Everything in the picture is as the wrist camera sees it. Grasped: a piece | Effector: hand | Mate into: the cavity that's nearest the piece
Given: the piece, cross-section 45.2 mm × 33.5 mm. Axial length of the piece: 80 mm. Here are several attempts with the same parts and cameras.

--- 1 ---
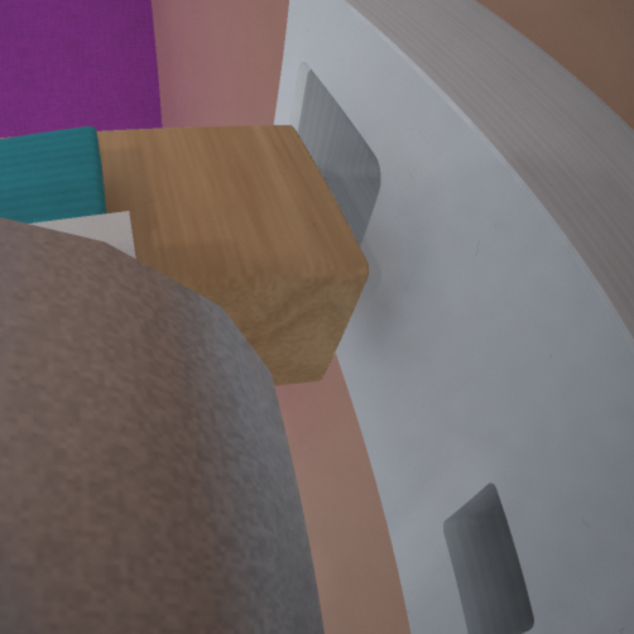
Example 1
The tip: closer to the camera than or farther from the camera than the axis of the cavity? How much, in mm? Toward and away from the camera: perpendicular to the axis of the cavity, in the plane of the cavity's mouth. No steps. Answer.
17.5 mm closer
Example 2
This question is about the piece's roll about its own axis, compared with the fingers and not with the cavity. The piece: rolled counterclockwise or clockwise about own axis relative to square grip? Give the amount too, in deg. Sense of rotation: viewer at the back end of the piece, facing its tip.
0 degrees
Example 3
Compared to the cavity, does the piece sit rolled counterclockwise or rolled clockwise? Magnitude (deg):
0 degrees
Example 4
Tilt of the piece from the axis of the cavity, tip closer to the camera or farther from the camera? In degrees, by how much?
0 degrees
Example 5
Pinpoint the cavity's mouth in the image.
(322, 173)
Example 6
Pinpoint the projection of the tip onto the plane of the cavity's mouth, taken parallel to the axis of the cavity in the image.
(357, 245)

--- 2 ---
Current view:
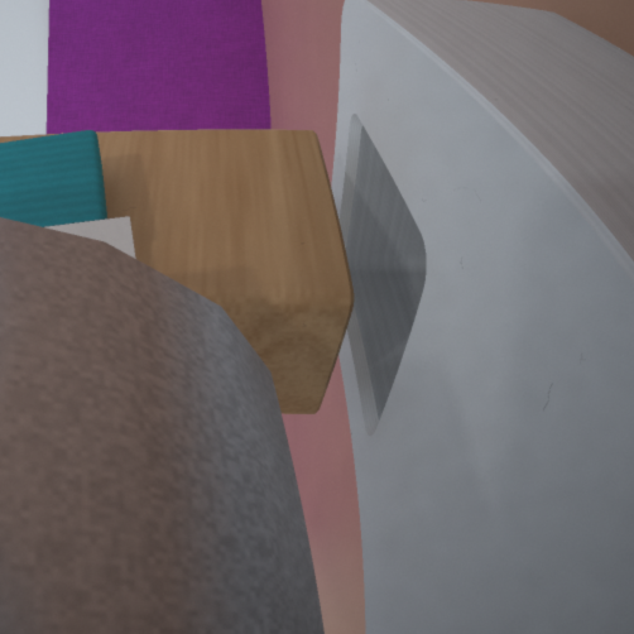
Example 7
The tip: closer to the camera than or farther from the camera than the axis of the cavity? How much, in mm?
7.7 mm farther
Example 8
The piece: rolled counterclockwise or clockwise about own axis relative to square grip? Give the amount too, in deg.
0 degrees
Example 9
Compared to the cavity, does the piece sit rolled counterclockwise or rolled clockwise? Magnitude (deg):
9 degrees clockwise
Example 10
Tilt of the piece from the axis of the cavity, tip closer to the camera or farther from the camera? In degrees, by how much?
0 degrees
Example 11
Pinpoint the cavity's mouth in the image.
(367, 263)
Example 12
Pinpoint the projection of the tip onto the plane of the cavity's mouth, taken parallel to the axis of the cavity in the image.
(357, 268)

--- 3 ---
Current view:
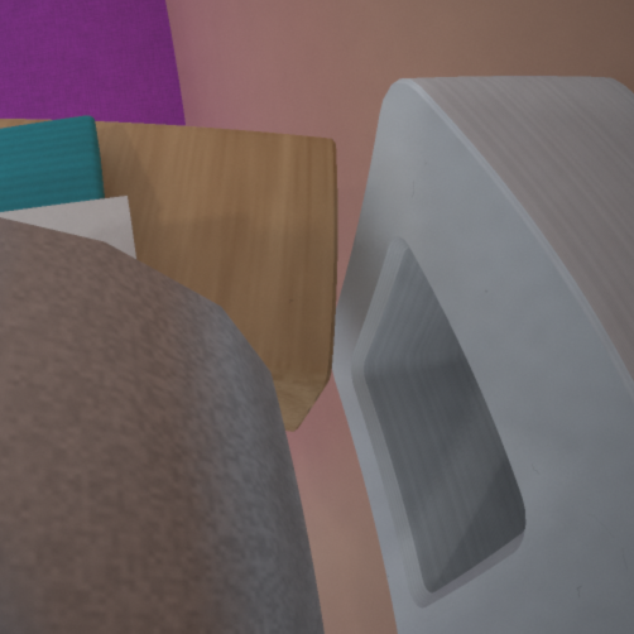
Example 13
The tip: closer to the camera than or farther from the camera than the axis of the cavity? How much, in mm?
17.1 mm farther
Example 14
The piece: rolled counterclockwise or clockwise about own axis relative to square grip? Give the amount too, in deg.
15 degrees clockwise
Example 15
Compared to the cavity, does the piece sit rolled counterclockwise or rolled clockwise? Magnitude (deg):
15 degrees clockwise
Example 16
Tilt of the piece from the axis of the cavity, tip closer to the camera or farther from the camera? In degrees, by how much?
9 degrees closer
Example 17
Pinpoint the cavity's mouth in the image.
(418, 429)
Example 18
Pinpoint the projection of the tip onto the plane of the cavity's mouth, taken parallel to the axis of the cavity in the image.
(358, 285)

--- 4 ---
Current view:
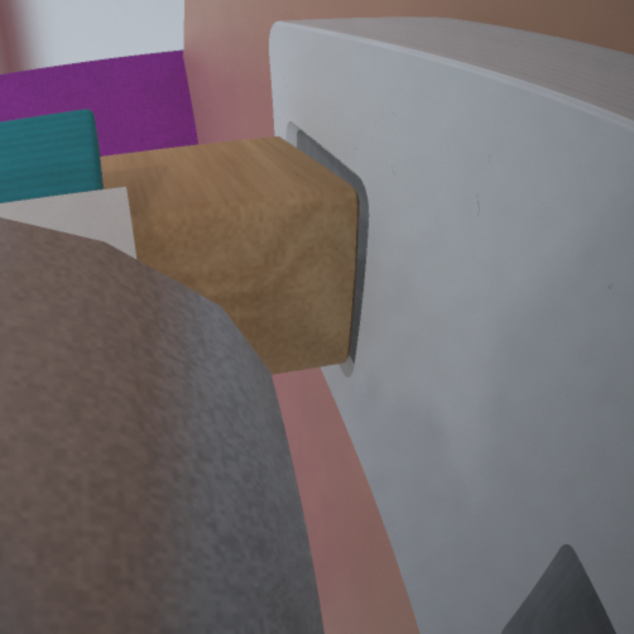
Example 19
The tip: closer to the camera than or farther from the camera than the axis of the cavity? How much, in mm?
0.0 mm
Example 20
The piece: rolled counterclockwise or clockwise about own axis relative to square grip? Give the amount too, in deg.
22 degrees counterclockwise
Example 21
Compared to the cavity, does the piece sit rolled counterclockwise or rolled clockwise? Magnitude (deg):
2 degrees counterclockwise
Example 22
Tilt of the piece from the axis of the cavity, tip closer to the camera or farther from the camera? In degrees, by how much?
2 degrees farther
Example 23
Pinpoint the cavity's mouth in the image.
(319, 236)
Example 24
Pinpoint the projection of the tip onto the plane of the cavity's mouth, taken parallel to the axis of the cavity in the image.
(319, 236)

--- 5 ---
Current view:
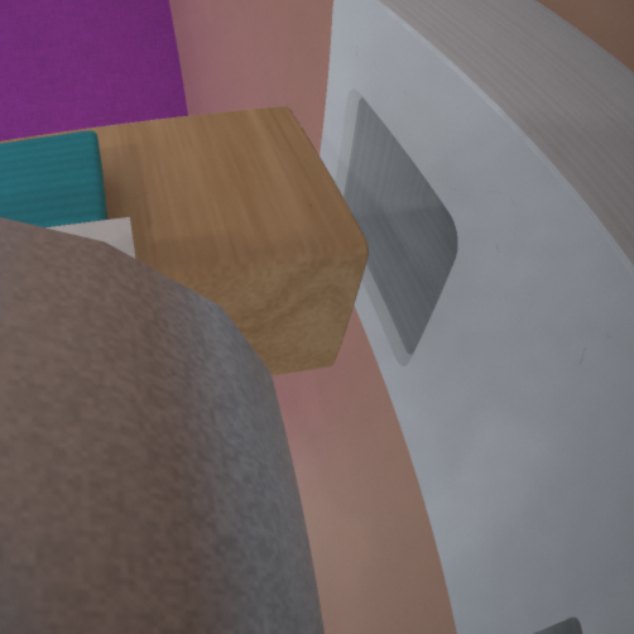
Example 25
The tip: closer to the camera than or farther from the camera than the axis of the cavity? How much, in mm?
0.0 mm
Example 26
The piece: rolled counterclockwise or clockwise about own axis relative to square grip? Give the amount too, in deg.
0 degrees
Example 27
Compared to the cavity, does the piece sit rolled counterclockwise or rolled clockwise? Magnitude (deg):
0 degrees
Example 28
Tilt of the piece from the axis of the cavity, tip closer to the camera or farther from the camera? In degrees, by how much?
0 degrees
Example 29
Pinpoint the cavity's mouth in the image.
(381, 222)
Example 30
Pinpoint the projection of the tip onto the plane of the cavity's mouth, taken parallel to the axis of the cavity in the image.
(381, 222)

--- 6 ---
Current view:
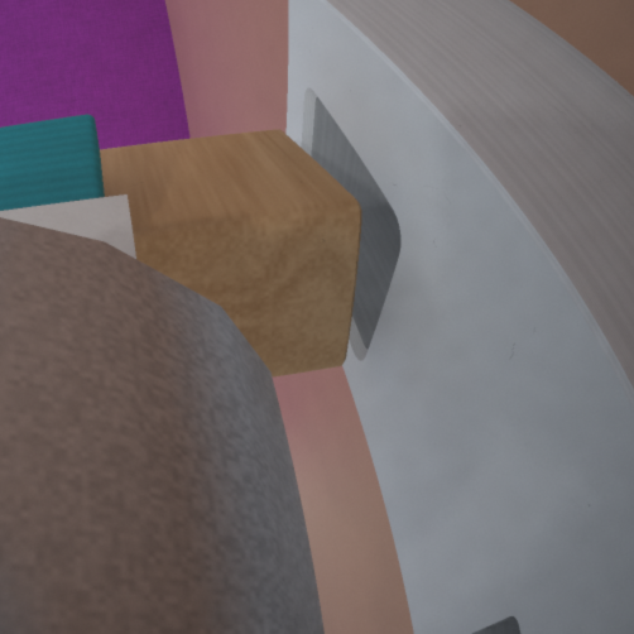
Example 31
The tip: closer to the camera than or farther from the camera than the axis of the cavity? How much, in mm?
2.4 mm closer
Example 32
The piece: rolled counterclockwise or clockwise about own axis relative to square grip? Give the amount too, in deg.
17 degrees counterclockwise
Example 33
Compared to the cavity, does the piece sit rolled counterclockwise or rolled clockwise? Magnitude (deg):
17 degrees counterclockwise
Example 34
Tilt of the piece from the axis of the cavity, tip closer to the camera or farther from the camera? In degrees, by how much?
1 degree farther
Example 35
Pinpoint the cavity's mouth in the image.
(337, 218)
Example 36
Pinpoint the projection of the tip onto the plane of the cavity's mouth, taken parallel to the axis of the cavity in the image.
(343, 232)
